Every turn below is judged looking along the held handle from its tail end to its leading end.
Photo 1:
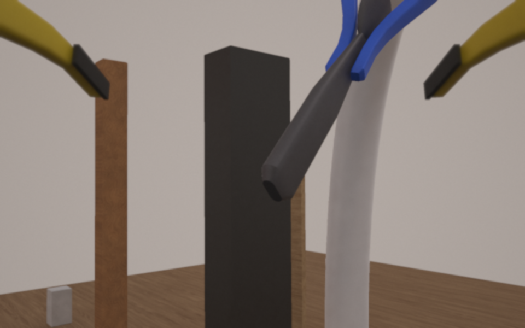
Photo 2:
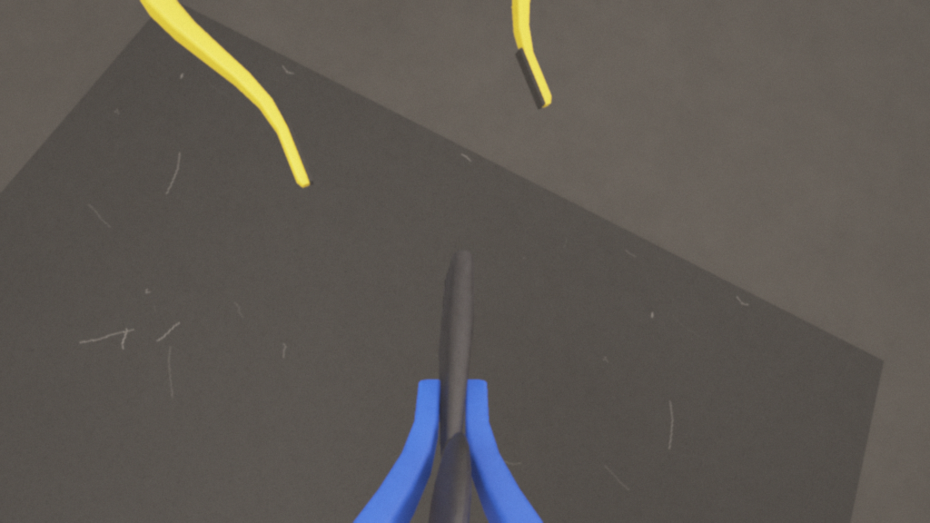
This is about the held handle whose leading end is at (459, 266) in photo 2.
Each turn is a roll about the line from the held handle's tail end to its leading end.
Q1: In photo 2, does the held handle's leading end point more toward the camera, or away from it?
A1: away
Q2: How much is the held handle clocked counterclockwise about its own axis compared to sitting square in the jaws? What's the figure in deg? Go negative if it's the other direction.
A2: -15.3
